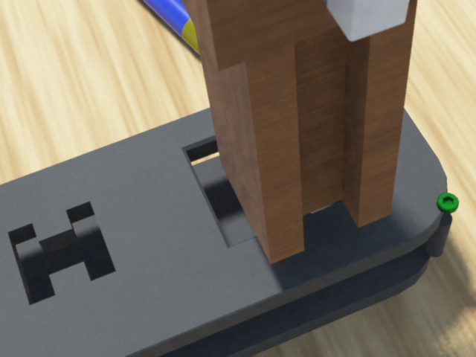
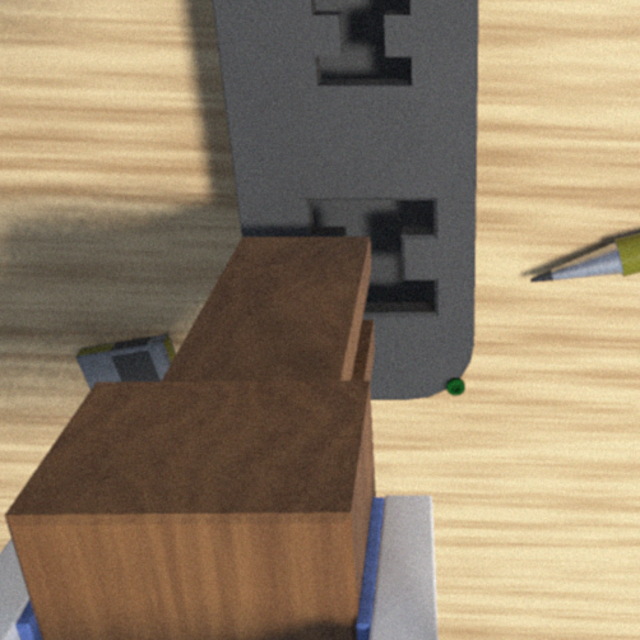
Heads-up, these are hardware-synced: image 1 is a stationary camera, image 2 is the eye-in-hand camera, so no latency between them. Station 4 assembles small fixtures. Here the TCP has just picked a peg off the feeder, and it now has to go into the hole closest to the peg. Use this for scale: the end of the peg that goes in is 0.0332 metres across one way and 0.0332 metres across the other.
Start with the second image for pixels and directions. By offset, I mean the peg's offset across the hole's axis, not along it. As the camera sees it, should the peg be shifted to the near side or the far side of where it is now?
the near side
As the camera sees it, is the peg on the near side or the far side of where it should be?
the far side
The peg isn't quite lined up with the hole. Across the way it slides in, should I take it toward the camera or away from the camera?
toward
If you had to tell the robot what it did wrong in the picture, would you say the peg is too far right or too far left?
I'd say it's too far left.
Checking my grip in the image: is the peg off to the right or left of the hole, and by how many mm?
Left, 14.0 mm
